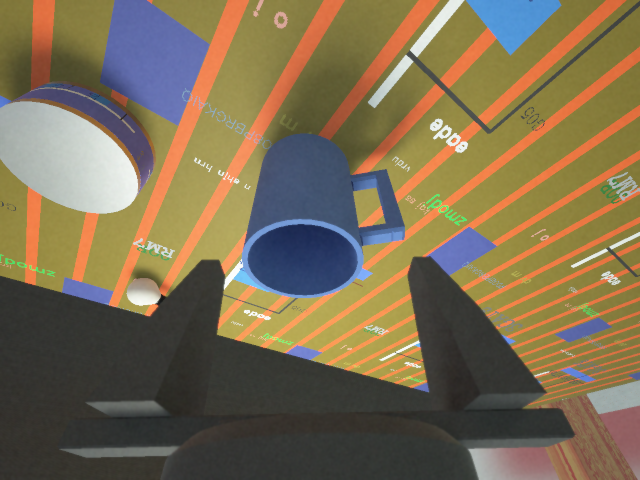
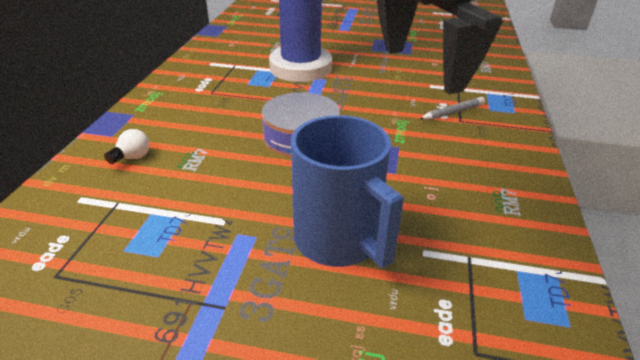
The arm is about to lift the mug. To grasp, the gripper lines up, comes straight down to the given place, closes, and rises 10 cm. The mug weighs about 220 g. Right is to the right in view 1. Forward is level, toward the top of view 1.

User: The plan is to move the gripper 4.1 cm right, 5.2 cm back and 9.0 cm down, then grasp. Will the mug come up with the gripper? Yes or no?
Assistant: Yes

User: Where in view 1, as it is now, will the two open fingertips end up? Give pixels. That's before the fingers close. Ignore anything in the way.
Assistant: [325, 214] and [421, 213]
